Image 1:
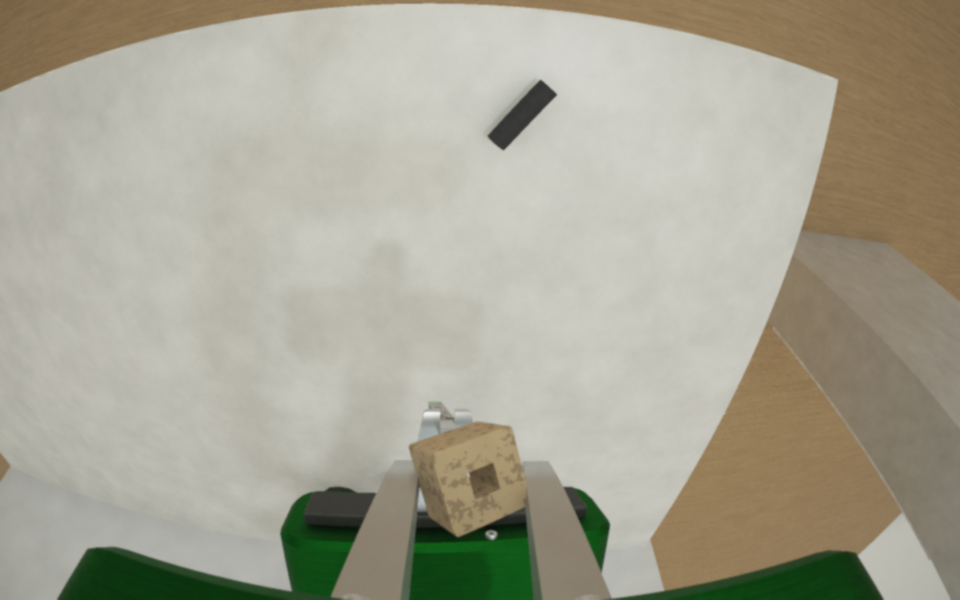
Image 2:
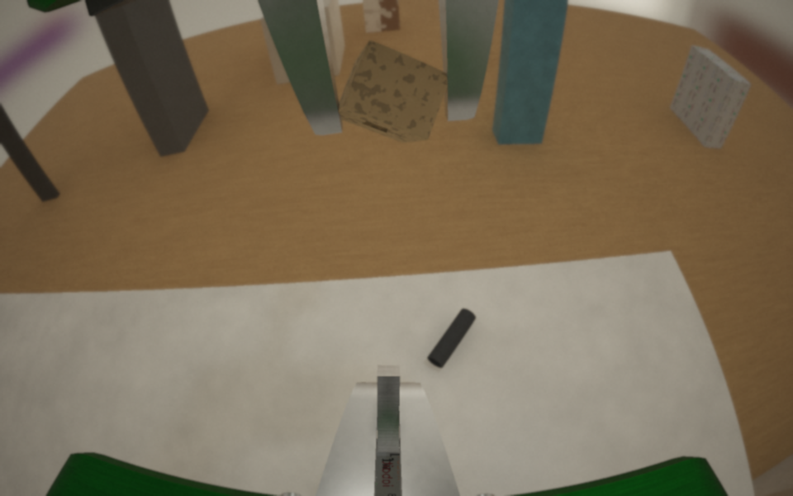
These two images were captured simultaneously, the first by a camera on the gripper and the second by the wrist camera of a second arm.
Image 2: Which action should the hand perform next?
Swing the gripped collar's rear end 19° left, pivoting on its leading end. Roll it 15° clockwise, as seen from its rear end. Move the gripped collar 3.3 mm right. Then slide it straight on.
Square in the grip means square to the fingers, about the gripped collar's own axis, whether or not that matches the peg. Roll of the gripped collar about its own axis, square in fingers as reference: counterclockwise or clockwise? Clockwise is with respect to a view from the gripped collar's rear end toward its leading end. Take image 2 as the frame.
Counterclockwise
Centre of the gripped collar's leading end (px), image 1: [454, 469]
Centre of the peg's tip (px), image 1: [449, 435]
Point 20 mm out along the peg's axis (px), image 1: [453, 443]
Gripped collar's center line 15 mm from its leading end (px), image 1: [481, 480]
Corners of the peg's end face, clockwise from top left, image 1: [441, 427], [457, 427], [457, 442], [441, 443]
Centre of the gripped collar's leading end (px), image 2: [377, 127]
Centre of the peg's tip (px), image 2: [388, 370]
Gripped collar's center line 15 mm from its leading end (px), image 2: [398, 71]
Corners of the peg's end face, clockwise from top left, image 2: [377, 365], [399, 365], [400, 376], [376, 375]
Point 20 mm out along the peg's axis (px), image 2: [389, 300]
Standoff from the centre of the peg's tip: 62.5 mm
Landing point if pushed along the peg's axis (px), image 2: [376, 369]
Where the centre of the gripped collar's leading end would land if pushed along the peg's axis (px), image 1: [440, 434]
